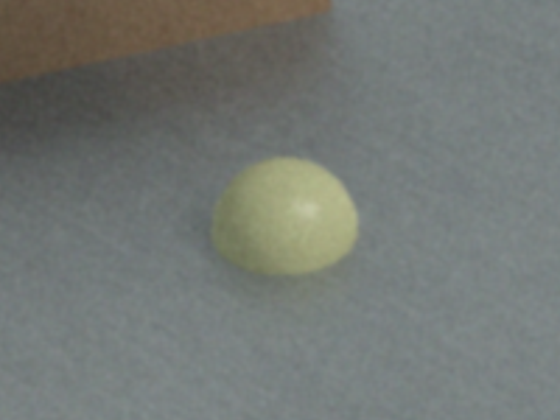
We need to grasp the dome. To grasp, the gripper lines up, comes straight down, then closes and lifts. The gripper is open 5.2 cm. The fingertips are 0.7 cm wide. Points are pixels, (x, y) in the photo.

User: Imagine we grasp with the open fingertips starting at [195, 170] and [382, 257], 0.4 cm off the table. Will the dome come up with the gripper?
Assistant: Yes.
